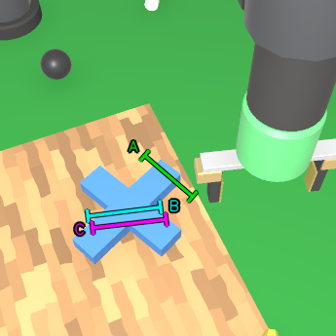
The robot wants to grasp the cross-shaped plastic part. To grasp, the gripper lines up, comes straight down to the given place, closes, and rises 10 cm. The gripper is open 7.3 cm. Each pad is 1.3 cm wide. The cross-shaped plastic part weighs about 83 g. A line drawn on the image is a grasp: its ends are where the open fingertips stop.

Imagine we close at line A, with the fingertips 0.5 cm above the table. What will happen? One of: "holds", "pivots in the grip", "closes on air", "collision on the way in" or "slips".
holds
